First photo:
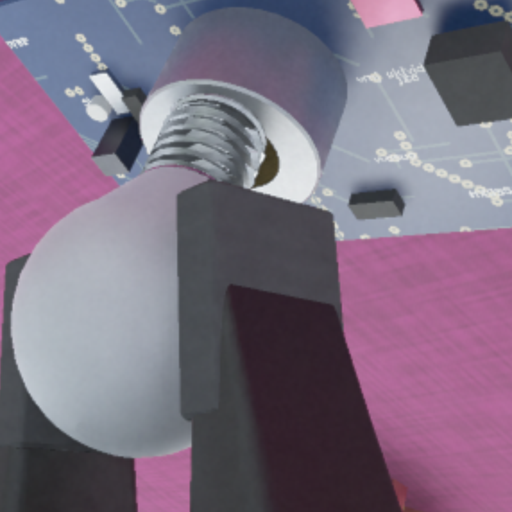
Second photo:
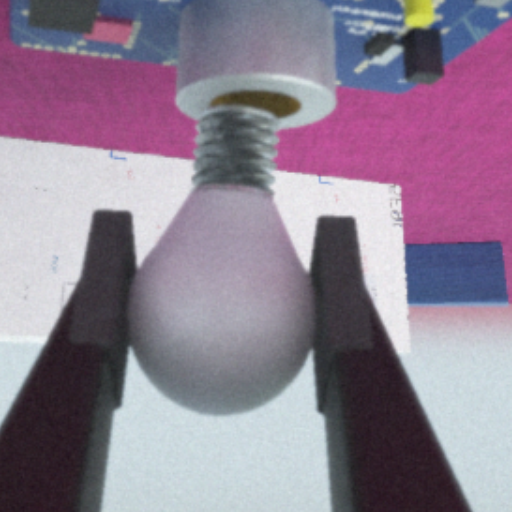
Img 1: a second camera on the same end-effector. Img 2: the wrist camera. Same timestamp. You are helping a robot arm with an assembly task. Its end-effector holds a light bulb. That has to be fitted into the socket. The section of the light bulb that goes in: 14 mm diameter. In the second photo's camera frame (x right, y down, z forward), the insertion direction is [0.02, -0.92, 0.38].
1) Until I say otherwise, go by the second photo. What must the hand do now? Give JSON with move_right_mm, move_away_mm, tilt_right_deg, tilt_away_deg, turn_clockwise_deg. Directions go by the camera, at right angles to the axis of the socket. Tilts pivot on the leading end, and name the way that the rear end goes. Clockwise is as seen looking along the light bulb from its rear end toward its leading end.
{"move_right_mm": 2.7, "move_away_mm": -4.1, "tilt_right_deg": 4, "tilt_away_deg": 0, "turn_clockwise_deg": 0}

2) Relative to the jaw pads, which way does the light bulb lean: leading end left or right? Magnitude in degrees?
right, 4°
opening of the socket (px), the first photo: (226,151)
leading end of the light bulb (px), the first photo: (217,129)
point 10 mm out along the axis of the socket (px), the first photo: (202,207)
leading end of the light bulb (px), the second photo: (238,117)
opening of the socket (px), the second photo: (255,106)
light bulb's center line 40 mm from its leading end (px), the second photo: (216,376)
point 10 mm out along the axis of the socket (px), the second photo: (255,166)
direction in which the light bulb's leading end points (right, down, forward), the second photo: [0.08, -0.92, 0.38]
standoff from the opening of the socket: 0.5 mm
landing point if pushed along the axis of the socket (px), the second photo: (238,114)
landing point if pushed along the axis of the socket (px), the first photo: (218,126)
